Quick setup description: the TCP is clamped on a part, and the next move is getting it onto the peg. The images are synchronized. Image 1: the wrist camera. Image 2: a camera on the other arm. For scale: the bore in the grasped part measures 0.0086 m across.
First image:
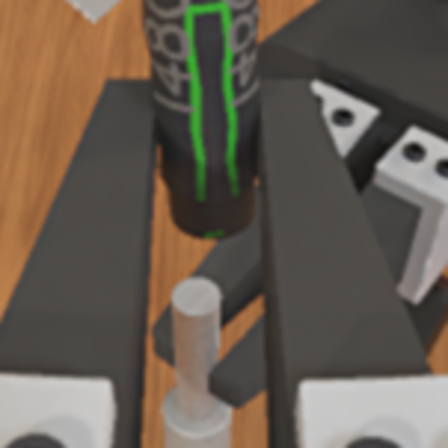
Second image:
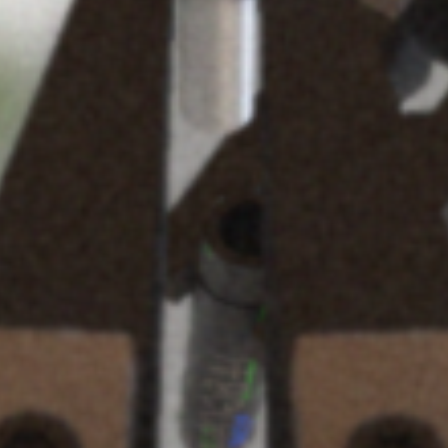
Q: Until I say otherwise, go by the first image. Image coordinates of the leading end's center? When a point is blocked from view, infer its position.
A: (212, 210)
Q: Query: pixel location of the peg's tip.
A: (196, 296)
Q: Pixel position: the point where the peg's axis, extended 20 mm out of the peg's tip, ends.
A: (195, 216)
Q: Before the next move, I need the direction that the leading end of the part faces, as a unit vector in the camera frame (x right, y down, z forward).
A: [0.06, 0.81, 0.59]
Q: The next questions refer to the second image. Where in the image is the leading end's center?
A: (251, 229)
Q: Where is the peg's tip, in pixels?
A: (216, 106)
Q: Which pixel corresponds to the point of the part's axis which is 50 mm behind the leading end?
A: (221, 401)
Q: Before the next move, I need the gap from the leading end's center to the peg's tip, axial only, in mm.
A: 25.8 mm
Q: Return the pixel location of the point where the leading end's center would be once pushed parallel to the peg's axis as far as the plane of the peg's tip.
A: (257, 95)
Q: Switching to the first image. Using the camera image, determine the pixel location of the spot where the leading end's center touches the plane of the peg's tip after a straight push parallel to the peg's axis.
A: (211, 316)
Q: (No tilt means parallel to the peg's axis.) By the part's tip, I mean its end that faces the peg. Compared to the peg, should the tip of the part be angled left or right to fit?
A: Left.
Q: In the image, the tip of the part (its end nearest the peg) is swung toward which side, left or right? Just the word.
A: right
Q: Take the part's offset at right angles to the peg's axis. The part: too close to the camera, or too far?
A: Too close
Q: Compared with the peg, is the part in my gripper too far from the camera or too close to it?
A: It's too close to the camera.
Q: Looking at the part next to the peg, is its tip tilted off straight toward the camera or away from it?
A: Its tip is tilted off toward the camera.
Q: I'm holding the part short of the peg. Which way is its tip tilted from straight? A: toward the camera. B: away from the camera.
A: A
